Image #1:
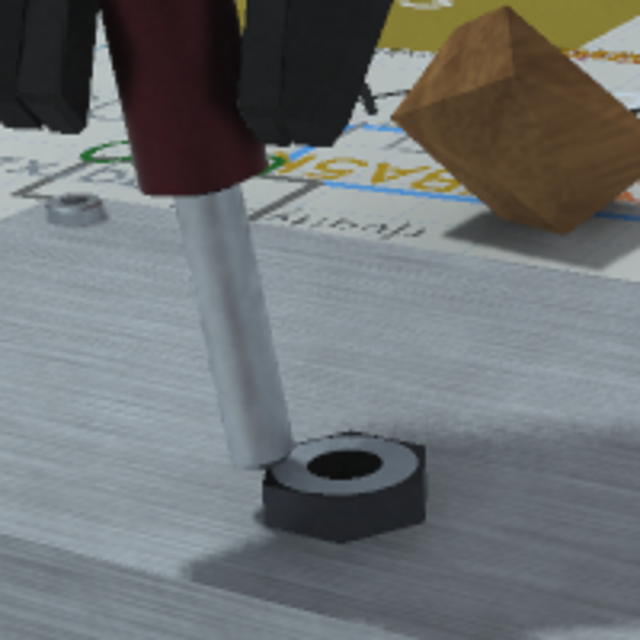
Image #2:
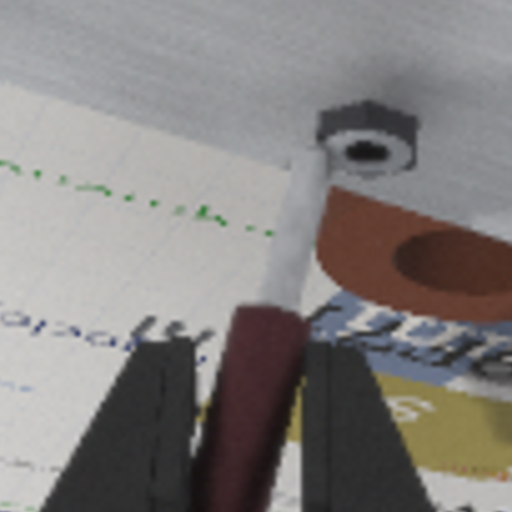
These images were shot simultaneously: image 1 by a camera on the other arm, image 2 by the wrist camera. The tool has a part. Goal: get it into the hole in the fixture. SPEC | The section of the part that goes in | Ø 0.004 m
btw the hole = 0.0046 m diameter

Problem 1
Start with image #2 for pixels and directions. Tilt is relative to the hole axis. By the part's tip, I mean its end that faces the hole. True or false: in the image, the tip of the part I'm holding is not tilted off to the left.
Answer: True

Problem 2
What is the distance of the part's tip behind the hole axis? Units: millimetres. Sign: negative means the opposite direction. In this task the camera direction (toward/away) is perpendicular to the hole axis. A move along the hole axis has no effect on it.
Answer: 0.3

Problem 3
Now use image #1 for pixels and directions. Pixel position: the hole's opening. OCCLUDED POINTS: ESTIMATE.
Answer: (344, 465)

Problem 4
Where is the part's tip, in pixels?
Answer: (264, 461)

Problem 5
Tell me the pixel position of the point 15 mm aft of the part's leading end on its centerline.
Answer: (214, 225)

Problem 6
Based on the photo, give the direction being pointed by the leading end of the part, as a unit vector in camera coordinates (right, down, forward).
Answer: [0.17, 0.94, 0.31]

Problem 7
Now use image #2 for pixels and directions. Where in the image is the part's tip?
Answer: (316, 152)

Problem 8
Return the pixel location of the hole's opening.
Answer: (366, 152)

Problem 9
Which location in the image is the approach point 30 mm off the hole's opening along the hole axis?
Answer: (342, 450)

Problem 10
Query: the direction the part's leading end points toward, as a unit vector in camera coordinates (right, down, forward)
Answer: [0.22, -0.89, 0.40]

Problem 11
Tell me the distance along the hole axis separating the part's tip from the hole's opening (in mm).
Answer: 0.3

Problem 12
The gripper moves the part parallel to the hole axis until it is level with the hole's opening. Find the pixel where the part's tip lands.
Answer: (316, 149)

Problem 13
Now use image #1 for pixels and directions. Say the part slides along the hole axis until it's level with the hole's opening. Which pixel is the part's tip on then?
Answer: (264, 466)

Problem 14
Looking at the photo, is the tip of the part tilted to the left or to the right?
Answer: To the right.
